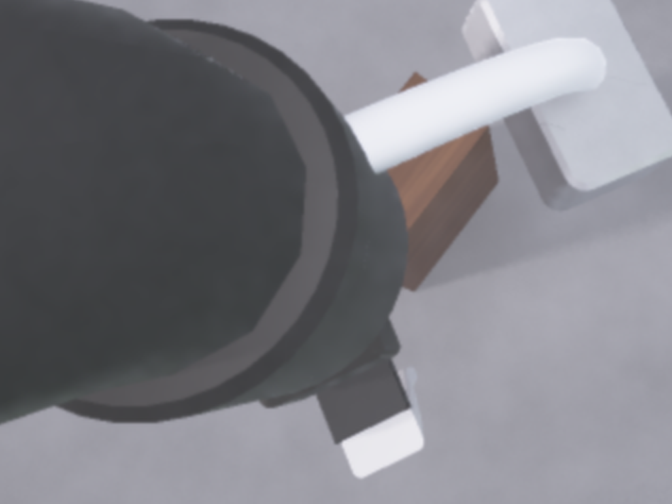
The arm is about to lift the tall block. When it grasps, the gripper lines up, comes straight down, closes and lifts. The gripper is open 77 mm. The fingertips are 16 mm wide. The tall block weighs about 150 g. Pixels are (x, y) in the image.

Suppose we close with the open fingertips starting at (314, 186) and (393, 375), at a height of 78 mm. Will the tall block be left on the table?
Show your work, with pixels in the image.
Way in: clear.
The fingers overlap it by 40 mm from their tips.
They only catch its edge, so the first finger pushes it aside.
Answer: Yes.
